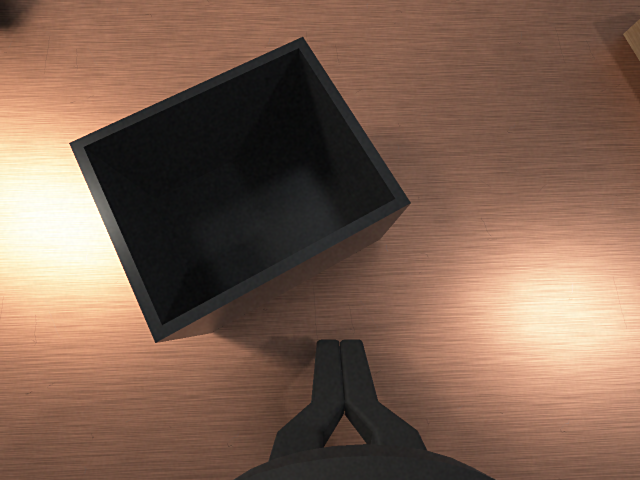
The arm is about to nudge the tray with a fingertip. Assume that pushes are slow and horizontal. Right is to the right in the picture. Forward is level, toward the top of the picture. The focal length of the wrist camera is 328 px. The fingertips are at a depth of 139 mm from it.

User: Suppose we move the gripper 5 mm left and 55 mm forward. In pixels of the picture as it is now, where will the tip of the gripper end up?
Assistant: (327, 222)

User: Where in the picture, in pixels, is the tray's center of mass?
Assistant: (254, 203)

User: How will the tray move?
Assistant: It slides, and turns counterclockwise by about 15° (seen from above).
